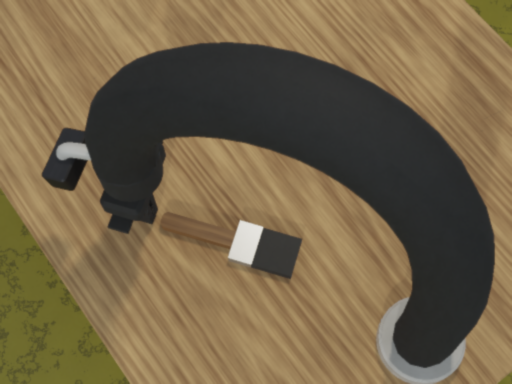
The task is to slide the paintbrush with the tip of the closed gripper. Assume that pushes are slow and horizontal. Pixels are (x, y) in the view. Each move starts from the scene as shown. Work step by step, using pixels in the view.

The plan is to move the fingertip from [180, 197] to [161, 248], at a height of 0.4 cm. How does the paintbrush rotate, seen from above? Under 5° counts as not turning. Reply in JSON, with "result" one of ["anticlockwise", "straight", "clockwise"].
Center of mass: [240, 242]
Looking along the push, its line passes 8.0 cm right of the center of mass.
Pushing on the right turns it counterclockwise.
Answer: {"result": "anticlockwise"}

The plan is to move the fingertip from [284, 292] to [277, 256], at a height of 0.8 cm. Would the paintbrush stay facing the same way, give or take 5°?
Center of mass: [240, 242]
Looking along the push, its line passes 3.7 cm right of the center of mass.
Pushing on the right turns it counterclockwise.
Answer: No.

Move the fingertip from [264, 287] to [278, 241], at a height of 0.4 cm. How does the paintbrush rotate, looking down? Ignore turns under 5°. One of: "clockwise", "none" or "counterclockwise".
Center of mass: [240, 242]
Looking along the push, its line passes 4.0 cm right of the center of mass.
Pushing on the right turns it counterclockwise.
Answer: counterclockwise

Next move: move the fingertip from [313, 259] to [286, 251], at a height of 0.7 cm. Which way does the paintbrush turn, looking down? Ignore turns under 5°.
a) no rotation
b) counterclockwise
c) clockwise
Center of mass: [240, 242]
Looking along the push, its line passes 0.4 cm right of the center of mass.
That leaves almost no lever to turn it.
Answer: a

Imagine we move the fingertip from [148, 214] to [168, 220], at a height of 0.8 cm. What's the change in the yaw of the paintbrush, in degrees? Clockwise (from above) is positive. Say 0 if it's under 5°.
Center of mass: [240, 242]
The line of the push goes through the center of mass.
That leaves almost no lever to turn it.
Answer: 0
